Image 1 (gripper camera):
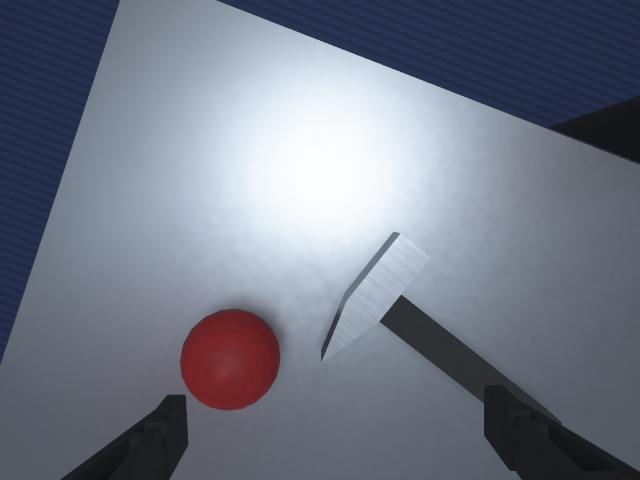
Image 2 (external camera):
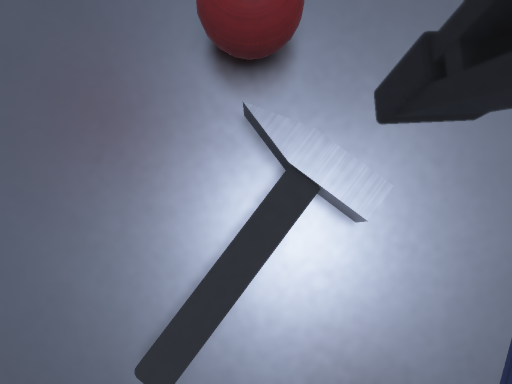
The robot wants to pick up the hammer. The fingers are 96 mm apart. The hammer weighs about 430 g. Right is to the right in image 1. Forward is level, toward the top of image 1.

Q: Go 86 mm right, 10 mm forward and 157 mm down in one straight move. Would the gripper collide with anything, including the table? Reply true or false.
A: true
